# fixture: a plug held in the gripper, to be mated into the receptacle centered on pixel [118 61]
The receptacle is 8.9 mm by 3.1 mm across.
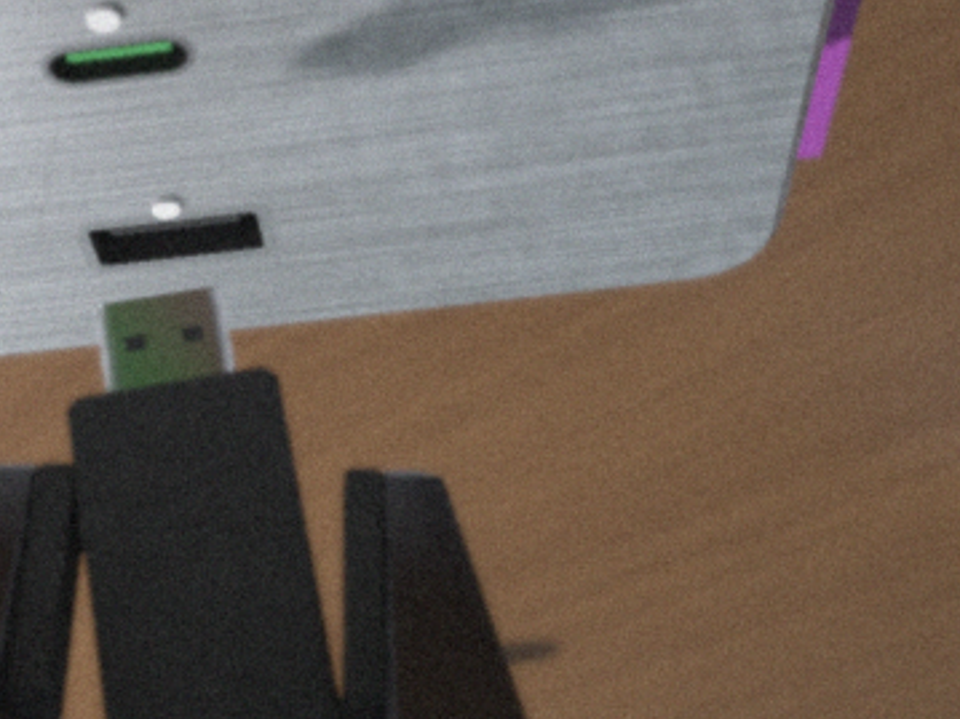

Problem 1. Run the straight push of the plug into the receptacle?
No. Tilt the plug's rear end 7° to the left and 7° nearer to the camera, pivoting on its tip. Roll it 6° anticlockwise, as seen from its rear end. Move the plug 0.0024 m to the left and 0.0112 m nearer to the camera. Then guide it straight in.
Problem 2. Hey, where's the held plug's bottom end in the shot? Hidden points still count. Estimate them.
(158,299)
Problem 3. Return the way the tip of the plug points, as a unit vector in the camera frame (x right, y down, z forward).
[-0.17, -0.88, 0.45]
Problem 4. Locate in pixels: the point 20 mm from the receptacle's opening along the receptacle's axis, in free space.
(117,338)
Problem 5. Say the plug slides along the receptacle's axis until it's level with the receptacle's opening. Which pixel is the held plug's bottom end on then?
(156,166)
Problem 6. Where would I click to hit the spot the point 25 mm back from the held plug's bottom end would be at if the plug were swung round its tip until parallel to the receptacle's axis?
(163,680)
